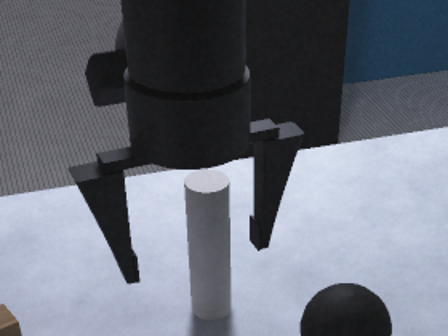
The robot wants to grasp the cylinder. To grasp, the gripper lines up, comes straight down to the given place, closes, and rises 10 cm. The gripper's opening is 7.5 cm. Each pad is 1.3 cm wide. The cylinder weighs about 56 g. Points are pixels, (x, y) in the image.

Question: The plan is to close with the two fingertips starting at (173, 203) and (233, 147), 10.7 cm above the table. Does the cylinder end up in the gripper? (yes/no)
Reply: no
